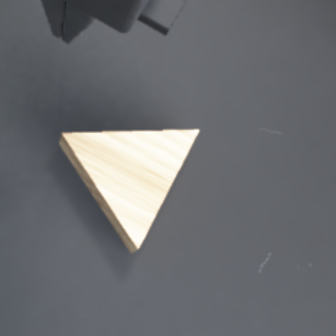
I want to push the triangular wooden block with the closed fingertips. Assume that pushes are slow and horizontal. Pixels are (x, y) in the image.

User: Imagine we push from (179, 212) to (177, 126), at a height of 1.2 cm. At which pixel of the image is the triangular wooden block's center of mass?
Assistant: (129, 174)

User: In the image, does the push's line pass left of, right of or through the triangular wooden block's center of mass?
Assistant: Right of it

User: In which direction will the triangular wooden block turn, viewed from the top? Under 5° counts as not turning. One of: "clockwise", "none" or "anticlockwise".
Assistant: anticlockwise
